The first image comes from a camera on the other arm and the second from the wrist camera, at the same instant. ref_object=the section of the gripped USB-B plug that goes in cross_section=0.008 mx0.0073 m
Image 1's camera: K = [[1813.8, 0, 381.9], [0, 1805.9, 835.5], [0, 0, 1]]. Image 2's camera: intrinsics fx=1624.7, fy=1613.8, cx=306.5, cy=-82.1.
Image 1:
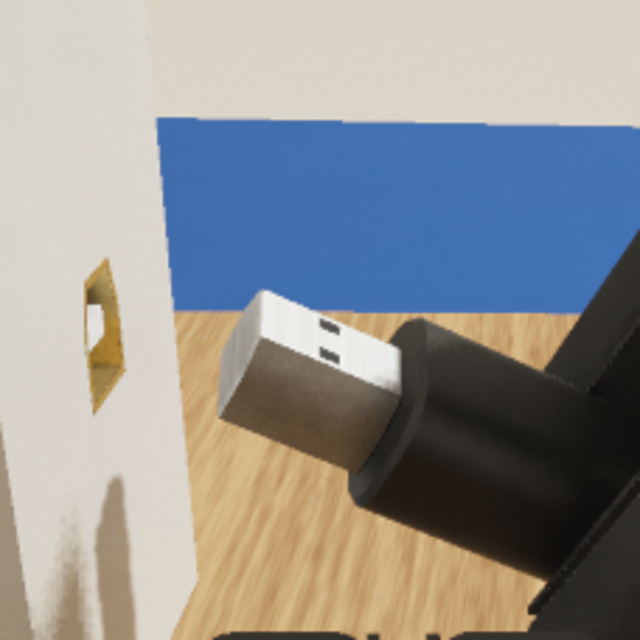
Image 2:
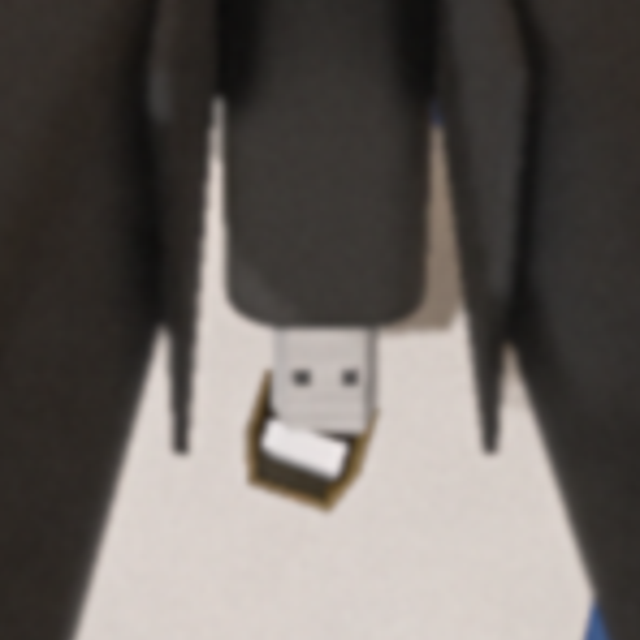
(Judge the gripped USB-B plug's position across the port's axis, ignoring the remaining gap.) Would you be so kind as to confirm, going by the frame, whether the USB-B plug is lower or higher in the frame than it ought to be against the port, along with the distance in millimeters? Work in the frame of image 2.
Higher, 1.1 mm

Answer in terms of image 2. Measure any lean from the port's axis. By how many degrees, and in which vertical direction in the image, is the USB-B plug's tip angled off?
31.7° down

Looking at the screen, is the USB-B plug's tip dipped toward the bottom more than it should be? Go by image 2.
Yes

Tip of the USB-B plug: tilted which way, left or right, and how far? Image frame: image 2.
5.6° to the right

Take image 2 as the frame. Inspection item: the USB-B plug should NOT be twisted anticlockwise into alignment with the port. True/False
True
